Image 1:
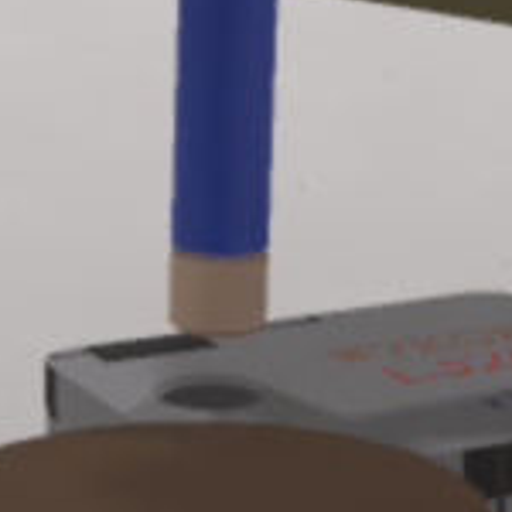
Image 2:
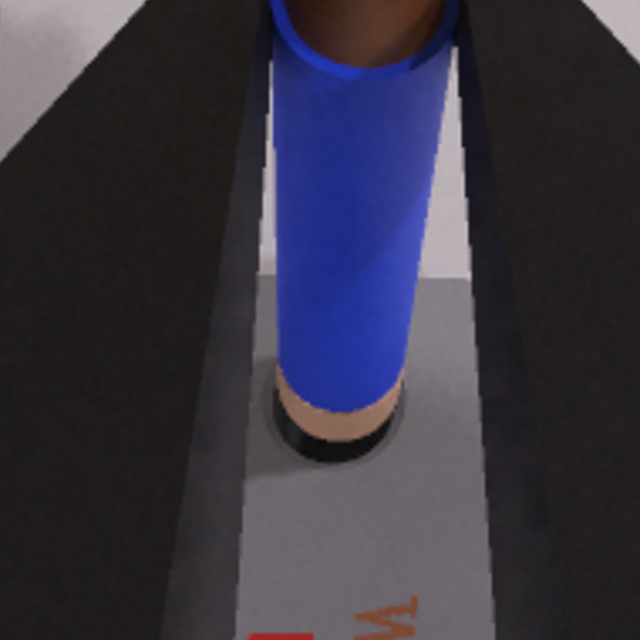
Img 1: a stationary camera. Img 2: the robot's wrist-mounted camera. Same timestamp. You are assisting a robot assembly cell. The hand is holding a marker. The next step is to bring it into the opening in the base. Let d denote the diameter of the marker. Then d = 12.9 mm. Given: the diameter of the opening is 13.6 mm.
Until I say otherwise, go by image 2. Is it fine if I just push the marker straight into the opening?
Not yet. Swing the marker's rear end 3 deg away from the camera, pivoting on its lower end. Move the marker 0.7 mm left and 1.3 mm away from the camera. Then slide it straight in.
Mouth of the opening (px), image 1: (210, 391)
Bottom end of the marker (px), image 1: (217, 327)
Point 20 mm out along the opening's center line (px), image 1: (210, 244)
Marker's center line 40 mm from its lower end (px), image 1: (226, 25)
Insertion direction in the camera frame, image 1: [0.02, 0.96, 0.27]
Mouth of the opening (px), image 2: (333, 398)
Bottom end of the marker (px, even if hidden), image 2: (339, 382)
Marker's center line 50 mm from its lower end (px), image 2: (351, 198)
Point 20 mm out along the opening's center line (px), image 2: (330, 328)
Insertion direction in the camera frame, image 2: [-0.01, 0.59, 0.81]
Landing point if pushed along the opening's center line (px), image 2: (340, 410)
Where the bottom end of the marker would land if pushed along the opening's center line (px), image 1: (217, 388)
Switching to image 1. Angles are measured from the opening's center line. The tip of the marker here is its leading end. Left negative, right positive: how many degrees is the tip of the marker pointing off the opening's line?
-2°
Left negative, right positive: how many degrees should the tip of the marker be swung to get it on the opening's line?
2°
